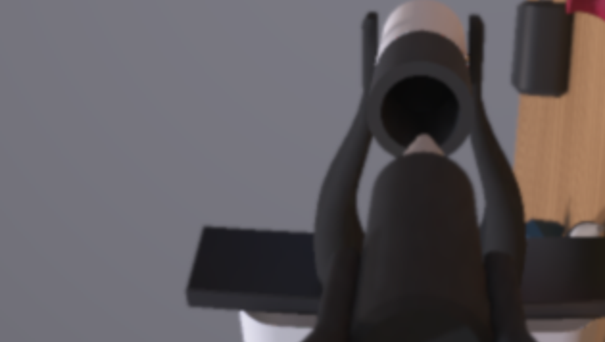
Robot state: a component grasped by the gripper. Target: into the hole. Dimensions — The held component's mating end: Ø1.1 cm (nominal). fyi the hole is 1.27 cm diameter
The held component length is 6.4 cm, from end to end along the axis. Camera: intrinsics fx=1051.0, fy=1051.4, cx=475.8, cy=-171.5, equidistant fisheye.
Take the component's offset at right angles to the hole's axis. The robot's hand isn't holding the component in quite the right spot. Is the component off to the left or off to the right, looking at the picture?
It's off to the right.
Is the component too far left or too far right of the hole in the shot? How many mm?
Right, 0.7 mm
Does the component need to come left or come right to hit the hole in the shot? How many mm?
Left, 0.7 mm
